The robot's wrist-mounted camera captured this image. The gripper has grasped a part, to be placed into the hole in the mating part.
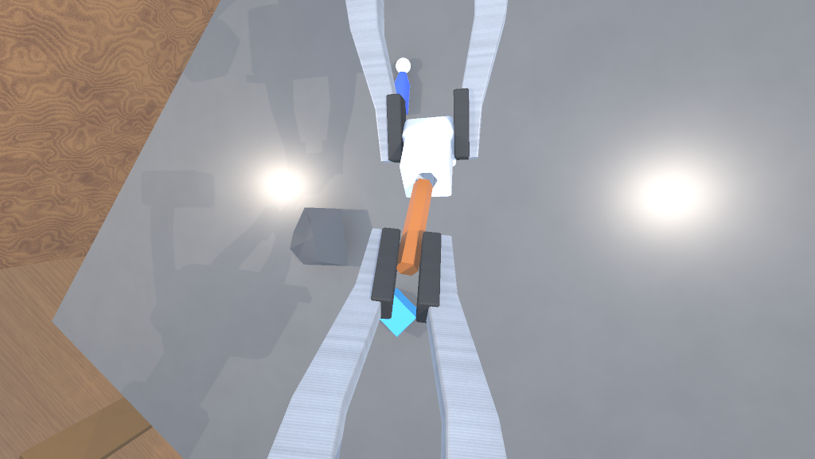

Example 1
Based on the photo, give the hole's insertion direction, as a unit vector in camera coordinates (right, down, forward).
[0.11, -0.75, 0.66]
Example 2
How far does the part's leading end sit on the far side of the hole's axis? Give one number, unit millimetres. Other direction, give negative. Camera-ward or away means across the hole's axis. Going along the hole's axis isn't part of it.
2.5
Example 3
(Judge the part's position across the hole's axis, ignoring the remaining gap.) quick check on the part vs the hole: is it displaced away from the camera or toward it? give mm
away from the camera, 2.5 mm
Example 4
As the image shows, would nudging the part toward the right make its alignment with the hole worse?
No
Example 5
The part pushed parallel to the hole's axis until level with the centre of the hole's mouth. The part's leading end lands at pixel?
(423,184)
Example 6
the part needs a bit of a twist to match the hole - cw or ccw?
ccw
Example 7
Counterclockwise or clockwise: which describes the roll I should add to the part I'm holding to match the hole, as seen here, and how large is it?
Counterclockwise, 12°.
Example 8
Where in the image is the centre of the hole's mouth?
(426,180)
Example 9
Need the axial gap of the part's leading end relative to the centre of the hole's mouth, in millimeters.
0.4
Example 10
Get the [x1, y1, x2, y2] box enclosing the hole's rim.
[415, 172, 437, 188]
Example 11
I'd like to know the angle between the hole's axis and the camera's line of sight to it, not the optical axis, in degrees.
41
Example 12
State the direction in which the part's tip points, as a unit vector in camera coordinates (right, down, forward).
[0.16, -0.74, 0.65]
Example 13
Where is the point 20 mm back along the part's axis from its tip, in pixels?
(416,219)
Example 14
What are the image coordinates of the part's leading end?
(423,185)
